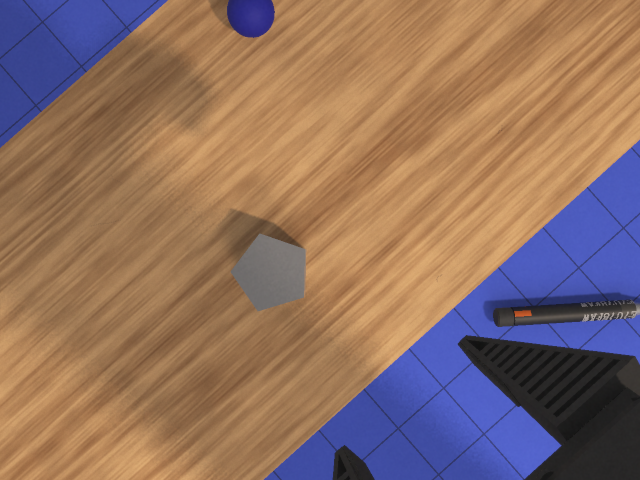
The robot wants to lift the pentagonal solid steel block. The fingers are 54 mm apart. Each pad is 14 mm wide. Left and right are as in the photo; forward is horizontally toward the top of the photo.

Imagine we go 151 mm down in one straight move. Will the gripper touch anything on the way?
No
